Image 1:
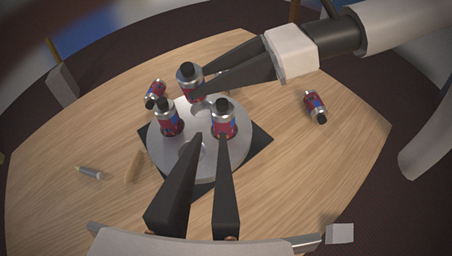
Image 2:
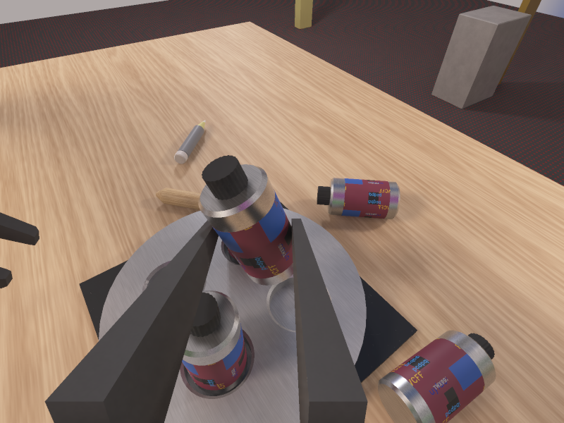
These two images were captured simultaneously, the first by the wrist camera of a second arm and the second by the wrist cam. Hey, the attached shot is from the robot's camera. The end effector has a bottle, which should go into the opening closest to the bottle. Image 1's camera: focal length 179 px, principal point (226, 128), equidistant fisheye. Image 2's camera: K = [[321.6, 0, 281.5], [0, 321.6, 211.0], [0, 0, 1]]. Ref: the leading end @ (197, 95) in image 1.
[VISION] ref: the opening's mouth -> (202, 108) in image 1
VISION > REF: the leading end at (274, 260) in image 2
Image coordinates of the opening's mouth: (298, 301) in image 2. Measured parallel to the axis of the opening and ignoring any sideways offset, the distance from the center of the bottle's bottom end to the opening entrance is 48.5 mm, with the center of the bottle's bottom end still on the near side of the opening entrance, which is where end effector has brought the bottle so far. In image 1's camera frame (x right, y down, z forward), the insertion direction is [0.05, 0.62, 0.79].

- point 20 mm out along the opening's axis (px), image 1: (200, 100)
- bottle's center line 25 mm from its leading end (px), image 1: (194, 87)
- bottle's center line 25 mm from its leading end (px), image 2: (260, 236)
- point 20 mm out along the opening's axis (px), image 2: (300, 286)
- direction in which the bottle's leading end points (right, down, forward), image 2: [0.32, 0.67, 0.67]
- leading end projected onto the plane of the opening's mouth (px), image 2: (275, 299)
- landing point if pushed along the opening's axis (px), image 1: (201, 115)
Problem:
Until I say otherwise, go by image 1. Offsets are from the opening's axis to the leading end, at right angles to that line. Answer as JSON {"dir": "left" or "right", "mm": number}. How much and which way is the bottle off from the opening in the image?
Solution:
{"dir": "left", "mm": 4}
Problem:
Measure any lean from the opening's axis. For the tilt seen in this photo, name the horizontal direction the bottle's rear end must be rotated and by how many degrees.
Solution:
Right, 4°
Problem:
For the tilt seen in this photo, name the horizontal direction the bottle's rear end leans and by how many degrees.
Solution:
Left, 4°
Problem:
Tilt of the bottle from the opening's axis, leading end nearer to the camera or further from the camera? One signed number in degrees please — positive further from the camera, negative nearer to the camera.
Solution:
18
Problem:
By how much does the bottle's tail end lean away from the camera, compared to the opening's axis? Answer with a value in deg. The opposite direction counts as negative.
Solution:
-18
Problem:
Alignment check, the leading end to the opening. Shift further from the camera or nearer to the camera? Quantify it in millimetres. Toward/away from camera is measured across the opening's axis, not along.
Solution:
16 mm further
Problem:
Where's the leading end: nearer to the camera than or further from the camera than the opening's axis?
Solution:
nearer
